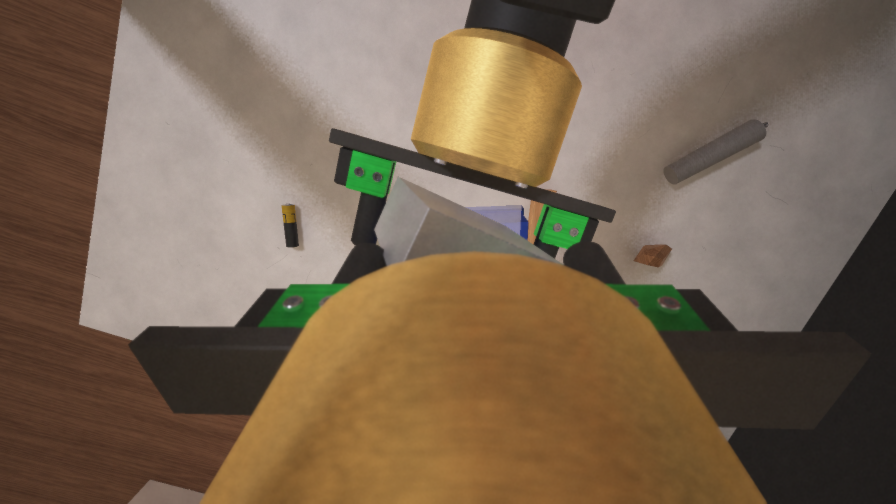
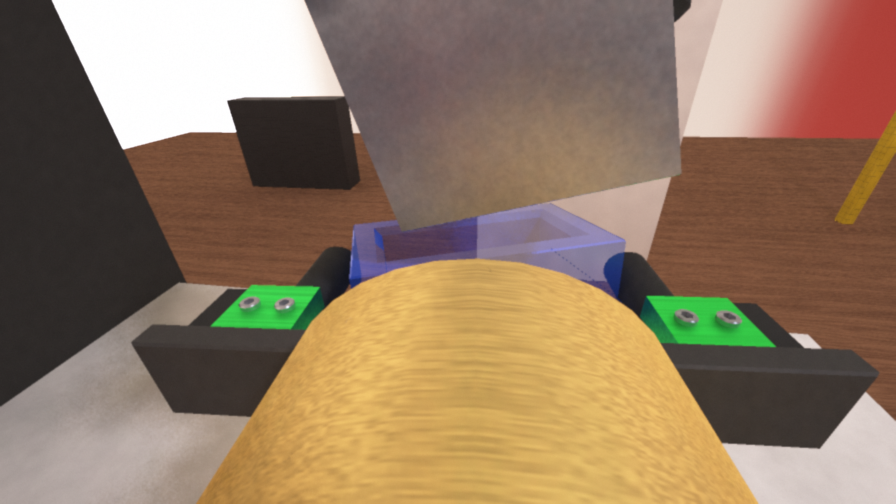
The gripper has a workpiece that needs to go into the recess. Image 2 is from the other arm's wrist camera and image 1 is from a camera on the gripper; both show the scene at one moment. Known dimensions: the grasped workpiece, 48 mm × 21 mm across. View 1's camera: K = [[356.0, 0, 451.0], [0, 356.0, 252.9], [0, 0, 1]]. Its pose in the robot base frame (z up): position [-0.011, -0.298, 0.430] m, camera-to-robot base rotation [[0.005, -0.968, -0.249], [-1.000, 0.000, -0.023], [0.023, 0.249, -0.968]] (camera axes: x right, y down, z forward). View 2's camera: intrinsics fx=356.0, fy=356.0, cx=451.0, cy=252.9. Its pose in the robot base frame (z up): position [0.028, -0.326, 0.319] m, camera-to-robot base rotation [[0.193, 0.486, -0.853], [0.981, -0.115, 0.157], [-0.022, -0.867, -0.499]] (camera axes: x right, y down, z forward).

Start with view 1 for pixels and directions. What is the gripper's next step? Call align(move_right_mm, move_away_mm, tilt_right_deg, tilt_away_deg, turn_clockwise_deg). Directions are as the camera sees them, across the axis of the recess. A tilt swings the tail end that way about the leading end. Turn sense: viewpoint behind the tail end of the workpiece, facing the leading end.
align(4.0, 23.1, -16, -1, -29)

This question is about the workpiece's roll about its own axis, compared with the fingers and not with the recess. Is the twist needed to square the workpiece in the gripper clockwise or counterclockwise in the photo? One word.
counterclockwise

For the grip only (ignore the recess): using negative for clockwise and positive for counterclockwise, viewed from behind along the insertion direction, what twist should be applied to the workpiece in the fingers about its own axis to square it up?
29°
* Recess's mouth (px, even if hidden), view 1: x=454, y=264
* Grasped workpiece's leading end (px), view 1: x=443, y=227
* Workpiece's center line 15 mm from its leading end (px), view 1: x=455, y=240
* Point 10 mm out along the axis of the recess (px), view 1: x=455, y=274
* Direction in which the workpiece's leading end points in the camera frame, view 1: [-0.30, -0.36, 0.89]
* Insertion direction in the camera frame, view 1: [-0.02, -0.37, 0.93]
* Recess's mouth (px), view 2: x=474, y=231
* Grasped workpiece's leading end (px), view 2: x=526, y=187
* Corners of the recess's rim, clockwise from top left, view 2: x=381, y=229, x=539, y=211, x=578, y=233, x=385, y=258
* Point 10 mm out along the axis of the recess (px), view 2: x=473, y=194
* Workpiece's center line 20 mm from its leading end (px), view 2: x=500, y=80
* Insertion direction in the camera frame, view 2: [0.05, 0.92, 0.38]
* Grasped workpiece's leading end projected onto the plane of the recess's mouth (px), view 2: x=523, y=261
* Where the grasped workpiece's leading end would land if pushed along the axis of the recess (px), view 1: x=443, y=215
